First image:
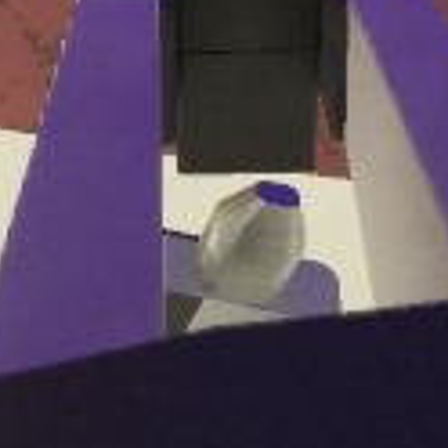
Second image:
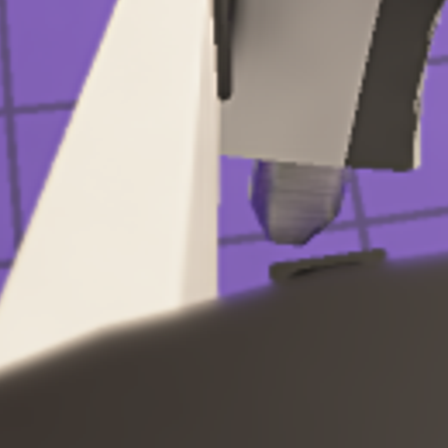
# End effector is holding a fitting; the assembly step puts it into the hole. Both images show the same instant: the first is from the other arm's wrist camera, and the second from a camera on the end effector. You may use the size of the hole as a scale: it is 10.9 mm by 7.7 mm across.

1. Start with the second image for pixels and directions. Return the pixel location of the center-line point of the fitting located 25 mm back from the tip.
(324, 57)
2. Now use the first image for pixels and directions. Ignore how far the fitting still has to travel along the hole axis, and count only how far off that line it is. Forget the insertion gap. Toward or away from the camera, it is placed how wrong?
Too far away from the camera
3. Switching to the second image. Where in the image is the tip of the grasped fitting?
(286, 235)
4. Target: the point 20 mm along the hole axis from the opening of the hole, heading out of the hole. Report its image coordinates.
(306, 173)
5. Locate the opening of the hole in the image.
(330, 289)
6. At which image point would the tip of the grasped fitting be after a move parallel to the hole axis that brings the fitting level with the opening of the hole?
(297, 283)
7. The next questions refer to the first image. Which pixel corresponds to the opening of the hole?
(244, 141)
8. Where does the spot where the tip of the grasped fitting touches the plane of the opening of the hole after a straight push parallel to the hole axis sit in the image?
(279, 130)
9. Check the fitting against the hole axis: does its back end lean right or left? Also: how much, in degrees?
left, 19 deg
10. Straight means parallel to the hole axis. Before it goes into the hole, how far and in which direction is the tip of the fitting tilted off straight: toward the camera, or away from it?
7° toward the camera
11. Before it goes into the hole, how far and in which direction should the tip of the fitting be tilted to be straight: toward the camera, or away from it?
7° away from the camera
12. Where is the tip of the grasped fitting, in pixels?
(278, 194)
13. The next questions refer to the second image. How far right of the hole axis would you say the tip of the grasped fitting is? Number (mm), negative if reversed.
-4
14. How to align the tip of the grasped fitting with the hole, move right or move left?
right
